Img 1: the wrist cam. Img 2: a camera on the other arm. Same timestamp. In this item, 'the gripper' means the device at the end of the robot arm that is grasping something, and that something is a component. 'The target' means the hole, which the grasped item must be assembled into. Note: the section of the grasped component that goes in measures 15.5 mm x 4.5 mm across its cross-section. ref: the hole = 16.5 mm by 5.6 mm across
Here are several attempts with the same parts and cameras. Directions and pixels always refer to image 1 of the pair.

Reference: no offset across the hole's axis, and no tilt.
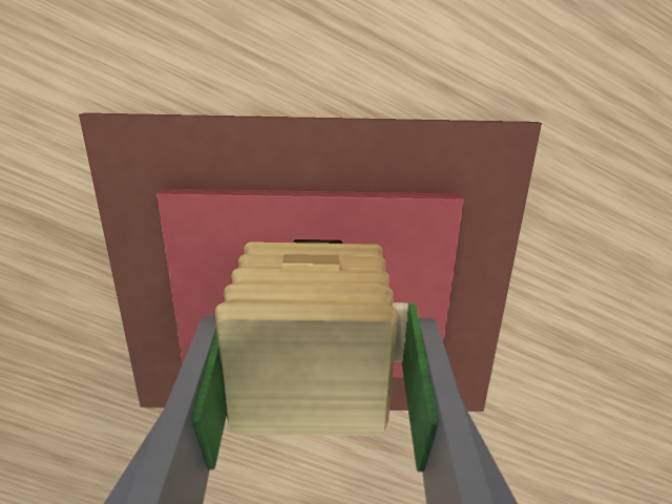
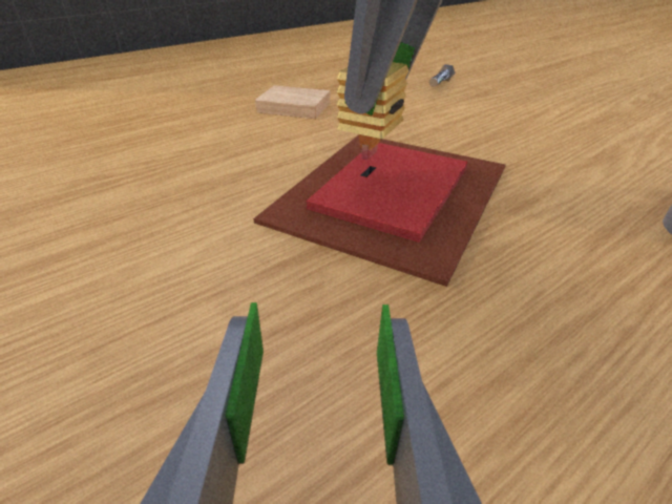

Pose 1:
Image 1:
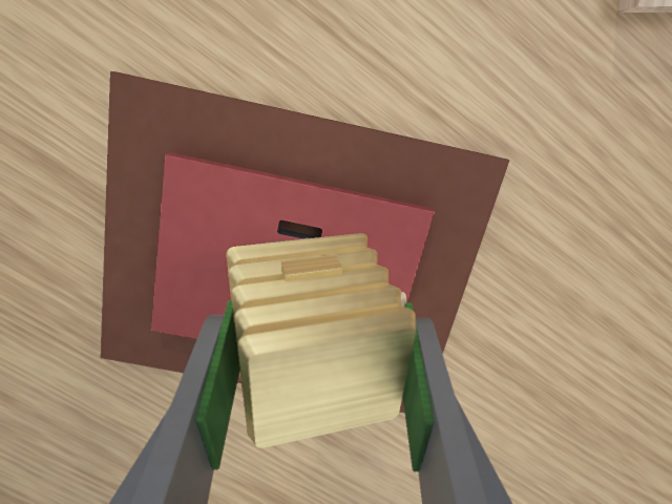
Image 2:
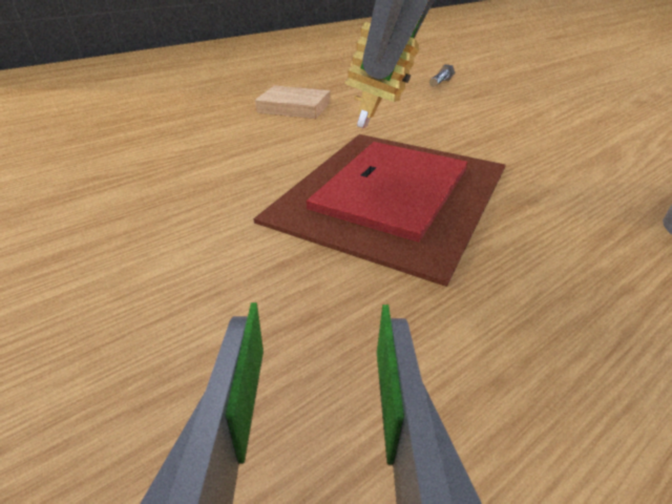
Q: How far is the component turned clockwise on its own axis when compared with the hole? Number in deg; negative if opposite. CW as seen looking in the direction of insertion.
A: -11
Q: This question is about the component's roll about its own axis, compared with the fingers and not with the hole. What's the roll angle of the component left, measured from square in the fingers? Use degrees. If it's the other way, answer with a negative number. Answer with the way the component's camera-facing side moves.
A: -2
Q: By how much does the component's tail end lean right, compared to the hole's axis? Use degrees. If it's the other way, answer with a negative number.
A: 20
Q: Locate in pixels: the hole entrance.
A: (299, 231)
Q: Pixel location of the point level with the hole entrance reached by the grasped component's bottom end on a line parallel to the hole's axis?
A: (295, 217)

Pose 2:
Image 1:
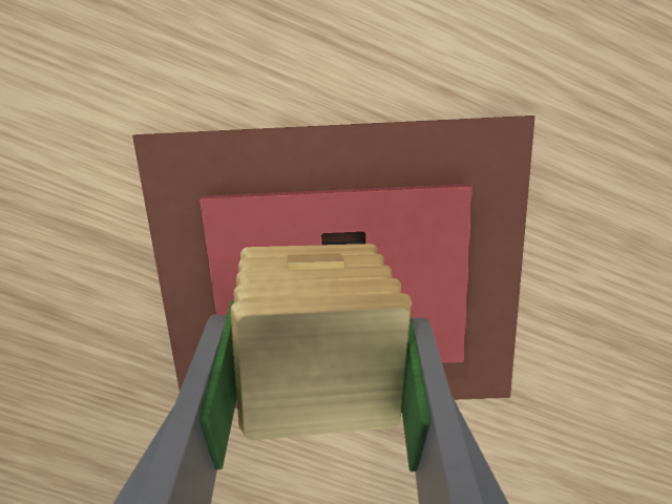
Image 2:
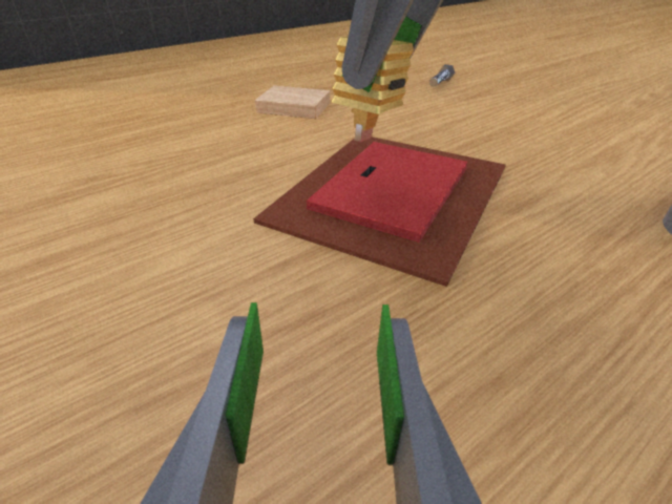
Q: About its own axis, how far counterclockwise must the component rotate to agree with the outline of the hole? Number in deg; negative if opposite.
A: 4
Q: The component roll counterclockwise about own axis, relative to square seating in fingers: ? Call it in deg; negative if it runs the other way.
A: 0
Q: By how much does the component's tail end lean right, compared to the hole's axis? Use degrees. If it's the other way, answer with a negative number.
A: 8
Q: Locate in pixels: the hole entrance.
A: (343, 239)
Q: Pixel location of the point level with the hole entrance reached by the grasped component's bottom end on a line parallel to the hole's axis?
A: (310, 243)

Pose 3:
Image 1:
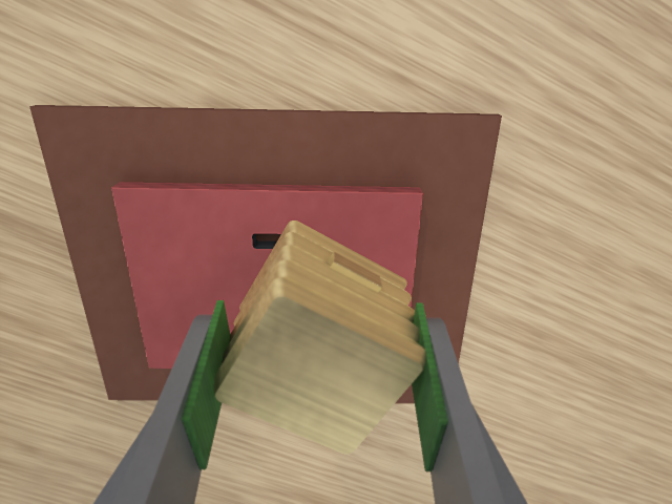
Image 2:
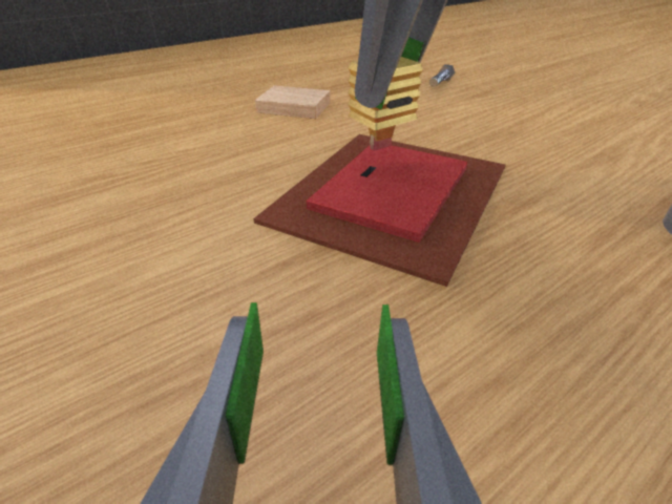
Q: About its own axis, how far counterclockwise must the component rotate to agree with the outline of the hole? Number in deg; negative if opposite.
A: 29
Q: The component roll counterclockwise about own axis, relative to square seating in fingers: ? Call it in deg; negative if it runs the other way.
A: -29
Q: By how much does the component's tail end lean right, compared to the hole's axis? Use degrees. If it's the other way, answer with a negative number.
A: 0
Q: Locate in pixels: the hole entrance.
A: (277, 241)
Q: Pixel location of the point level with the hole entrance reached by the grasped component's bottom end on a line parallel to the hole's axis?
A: (325, 245)

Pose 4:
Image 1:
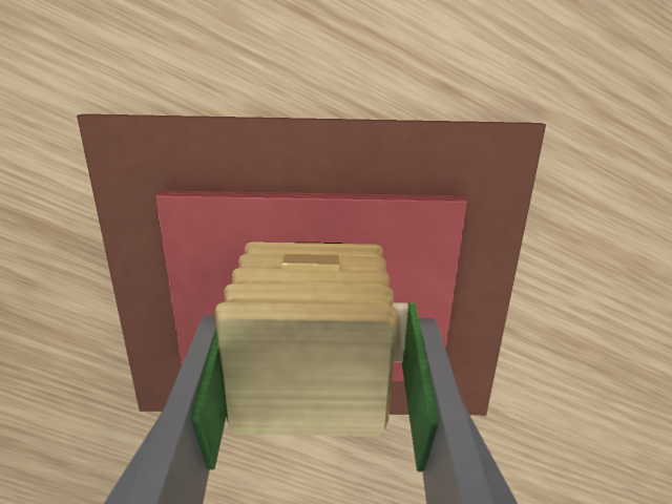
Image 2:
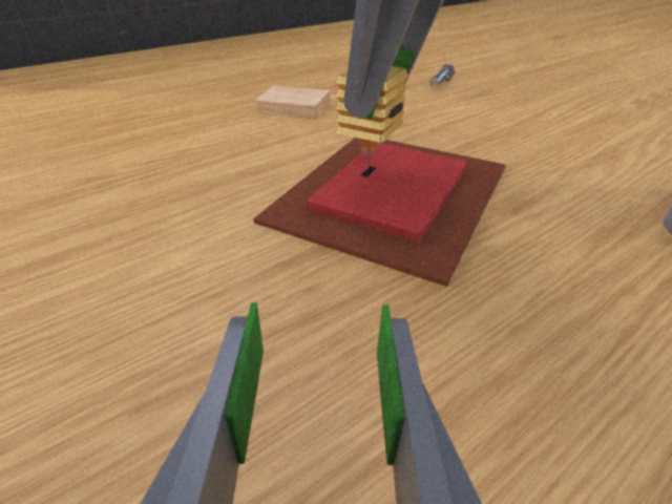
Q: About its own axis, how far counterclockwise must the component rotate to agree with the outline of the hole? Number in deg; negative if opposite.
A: 0
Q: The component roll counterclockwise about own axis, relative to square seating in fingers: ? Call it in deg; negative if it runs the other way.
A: 0
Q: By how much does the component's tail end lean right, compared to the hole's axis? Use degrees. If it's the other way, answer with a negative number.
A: 0
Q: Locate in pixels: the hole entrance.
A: (319, 249)
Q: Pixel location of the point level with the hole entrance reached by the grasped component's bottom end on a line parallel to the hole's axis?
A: (318, 250)
